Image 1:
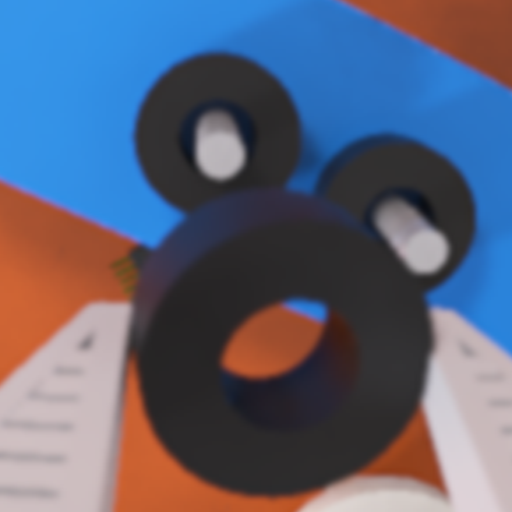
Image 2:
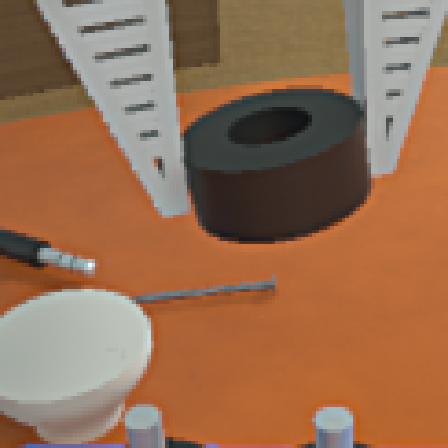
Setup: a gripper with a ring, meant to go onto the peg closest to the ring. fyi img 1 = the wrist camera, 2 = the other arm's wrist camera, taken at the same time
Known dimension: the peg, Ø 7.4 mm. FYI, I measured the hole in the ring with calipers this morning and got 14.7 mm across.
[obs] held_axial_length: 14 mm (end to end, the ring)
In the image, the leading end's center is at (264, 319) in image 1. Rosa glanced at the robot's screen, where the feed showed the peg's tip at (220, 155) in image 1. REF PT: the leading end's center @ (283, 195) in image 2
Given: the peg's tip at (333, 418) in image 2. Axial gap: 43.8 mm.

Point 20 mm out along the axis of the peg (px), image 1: (223, 177)
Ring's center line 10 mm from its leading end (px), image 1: (283, 353)
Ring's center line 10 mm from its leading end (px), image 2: (273, 145)
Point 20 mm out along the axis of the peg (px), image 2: (332, 337)
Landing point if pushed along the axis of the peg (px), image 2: (291, 387)
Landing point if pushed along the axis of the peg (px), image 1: (245, 229)

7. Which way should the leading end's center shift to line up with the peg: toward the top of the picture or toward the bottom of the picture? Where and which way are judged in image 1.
Up

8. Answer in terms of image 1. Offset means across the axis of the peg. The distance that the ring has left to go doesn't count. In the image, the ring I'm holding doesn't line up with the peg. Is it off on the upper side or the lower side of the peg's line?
lower

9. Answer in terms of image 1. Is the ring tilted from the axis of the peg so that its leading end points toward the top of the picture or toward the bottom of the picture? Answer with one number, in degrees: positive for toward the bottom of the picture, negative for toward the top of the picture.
-2

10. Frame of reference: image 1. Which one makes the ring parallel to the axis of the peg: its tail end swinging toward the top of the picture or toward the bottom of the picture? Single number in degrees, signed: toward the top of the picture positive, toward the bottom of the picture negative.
2

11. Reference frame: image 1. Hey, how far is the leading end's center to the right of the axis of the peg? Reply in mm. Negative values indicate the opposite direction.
4.2
